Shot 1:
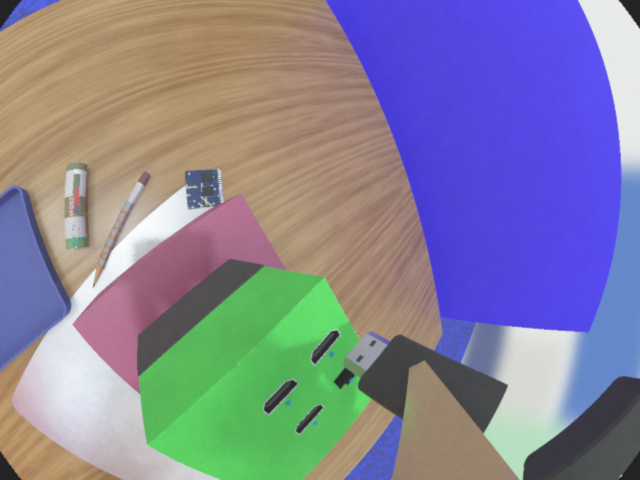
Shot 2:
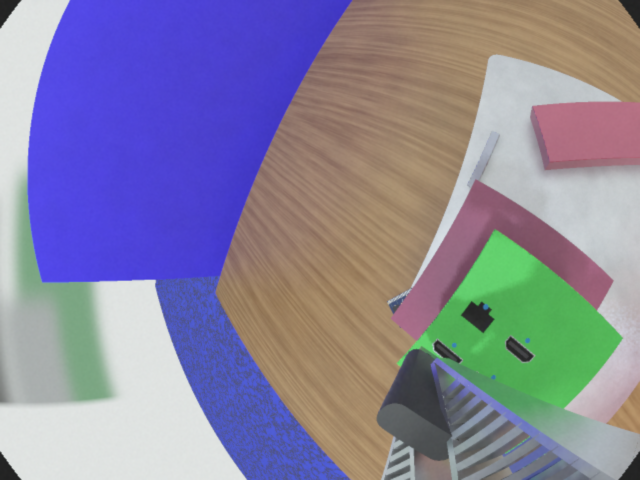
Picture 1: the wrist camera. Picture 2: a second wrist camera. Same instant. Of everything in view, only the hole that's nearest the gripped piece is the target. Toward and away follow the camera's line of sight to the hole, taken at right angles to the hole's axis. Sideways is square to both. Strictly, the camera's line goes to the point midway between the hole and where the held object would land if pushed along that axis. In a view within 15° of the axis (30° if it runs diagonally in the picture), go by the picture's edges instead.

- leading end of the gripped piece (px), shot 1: [357, 347]
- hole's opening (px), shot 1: [324, 345]
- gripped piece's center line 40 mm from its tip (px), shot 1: [473, 412]
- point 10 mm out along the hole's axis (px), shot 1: [346, 355]
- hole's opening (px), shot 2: [446, 353]
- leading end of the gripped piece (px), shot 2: [432, 360]
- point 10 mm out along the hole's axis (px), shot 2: [440, 364]
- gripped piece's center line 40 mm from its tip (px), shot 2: [422, 421]
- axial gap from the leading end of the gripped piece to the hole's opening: 11.7 mm
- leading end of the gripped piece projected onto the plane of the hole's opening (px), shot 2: [439, 348]
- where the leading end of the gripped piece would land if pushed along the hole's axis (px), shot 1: [331, 337]

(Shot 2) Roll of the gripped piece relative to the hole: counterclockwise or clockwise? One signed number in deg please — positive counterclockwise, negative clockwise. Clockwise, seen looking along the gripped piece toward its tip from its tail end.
3

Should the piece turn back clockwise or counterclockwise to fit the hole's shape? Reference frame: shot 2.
clockwise

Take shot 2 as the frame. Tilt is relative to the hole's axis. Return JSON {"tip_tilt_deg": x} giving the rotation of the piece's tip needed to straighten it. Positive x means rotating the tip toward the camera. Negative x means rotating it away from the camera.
{"tip_tilt_deg": 9}

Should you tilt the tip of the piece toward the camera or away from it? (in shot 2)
toward

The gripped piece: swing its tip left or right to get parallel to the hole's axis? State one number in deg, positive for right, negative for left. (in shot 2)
9

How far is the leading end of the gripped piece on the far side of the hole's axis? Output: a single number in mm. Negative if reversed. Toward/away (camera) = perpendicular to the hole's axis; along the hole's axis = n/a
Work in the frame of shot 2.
-0.8
